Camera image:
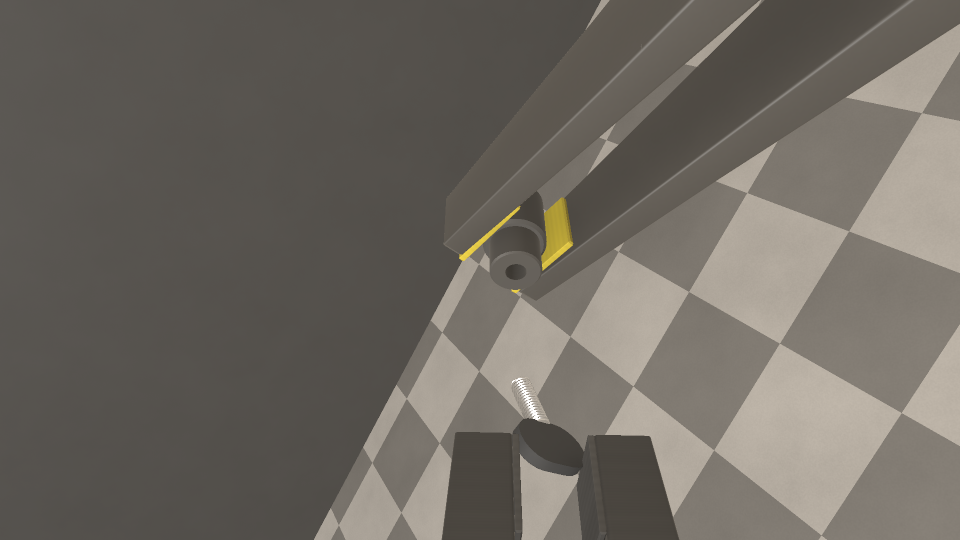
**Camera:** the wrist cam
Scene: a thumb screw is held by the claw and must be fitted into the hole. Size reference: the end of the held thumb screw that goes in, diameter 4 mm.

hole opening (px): (515, 272)
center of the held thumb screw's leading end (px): (520, 383)
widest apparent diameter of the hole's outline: 21 px
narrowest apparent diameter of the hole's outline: 16 px
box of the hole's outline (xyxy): [505, 264, 526, 279]
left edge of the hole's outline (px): (505, 272)
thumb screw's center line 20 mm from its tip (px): (557, 467)
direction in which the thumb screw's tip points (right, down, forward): [-0.27, -0.56, 0.78]
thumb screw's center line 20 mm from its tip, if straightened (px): (524, 479)
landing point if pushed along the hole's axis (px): (515, 275)
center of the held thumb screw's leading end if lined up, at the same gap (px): (520, 379)
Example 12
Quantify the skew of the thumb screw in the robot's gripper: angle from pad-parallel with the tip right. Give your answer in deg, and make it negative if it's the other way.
-16
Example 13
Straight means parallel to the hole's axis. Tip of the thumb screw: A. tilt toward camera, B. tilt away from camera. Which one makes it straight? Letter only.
A
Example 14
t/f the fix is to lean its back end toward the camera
false
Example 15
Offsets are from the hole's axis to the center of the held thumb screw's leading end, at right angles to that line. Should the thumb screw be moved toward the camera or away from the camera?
toward the camera
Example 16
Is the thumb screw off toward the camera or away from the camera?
away from the camera
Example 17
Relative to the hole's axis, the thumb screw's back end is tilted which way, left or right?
right
